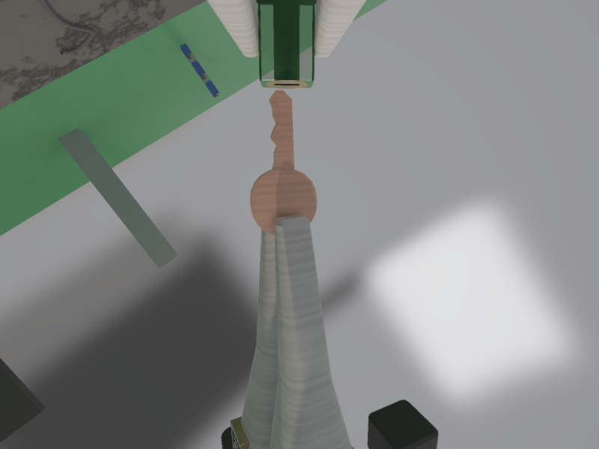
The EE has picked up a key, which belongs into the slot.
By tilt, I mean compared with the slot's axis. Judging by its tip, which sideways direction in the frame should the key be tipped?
Right
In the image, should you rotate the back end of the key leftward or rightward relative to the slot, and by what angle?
Leftward, 2°
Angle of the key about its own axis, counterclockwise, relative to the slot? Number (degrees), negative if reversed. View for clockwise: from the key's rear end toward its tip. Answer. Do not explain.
-9
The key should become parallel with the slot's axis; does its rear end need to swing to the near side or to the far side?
Near side
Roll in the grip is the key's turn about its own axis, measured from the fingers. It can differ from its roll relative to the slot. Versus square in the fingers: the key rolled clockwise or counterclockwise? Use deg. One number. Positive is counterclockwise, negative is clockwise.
+15
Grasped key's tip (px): (278, 90)
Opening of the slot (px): (286, 84)
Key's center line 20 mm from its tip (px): (281, 150)
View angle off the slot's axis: 79°
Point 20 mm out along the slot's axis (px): (287, 144)
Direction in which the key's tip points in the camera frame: [-0.03, -0.97, -0.26]
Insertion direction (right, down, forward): [0.00, -0.98, -0.20]
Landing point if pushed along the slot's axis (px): (278, 84)
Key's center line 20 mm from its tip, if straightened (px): (279, 150)
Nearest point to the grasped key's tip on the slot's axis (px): (286, 90)
